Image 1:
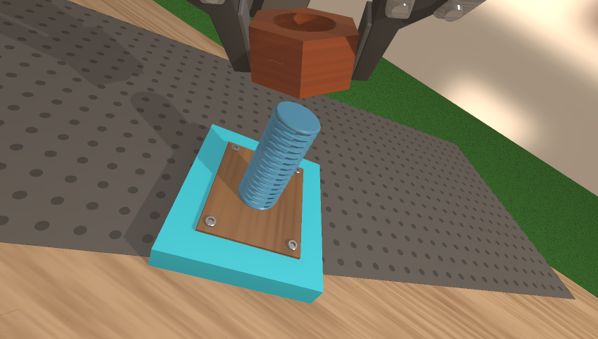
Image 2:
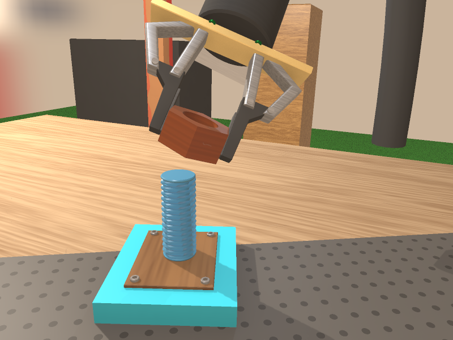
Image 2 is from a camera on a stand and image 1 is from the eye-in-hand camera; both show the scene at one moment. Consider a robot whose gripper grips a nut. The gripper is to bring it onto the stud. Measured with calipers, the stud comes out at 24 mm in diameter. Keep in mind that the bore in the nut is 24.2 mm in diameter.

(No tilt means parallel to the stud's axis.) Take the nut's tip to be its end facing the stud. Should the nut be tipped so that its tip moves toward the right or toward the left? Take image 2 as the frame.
Its tip should move toward the right.

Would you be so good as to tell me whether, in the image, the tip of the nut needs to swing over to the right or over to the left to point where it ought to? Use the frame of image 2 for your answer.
It needs to swing 21° over to the right.
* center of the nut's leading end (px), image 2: [189, 148]
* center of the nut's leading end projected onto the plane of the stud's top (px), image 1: [284, 108]
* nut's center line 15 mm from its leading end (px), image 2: [197, 127]
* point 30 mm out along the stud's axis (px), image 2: [177, 129]

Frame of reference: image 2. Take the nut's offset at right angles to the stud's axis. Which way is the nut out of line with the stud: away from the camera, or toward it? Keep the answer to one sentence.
It is out of line toward the camera.

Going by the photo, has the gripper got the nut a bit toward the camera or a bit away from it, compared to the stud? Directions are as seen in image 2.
A bit toward the camera, 2 mm.
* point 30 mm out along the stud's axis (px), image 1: [330, 57]
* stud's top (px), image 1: [299, 115]
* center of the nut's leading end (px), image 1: [301, 74]
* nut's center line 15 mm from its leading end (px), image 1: [303, 36]
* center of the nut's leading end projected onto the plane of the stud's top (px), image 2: [189, 175]

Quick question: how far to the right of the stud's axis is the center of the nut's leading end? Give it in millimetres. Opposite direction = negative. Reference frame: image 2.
7

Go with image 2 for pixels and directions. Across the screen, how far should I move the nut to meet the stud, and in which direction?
7 mm to the left
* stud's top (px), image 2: [178, 174]
